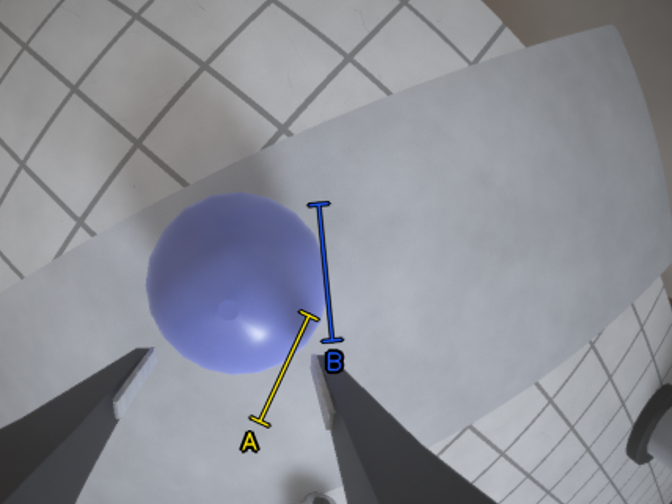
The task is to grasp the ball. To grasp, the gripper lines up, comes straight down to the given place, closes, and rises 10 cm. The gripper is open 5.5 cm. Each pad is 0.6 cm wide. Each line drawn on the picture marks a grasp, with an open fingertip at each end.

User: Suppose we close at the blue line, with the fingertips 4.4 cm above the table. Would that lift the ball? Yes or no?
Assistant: No
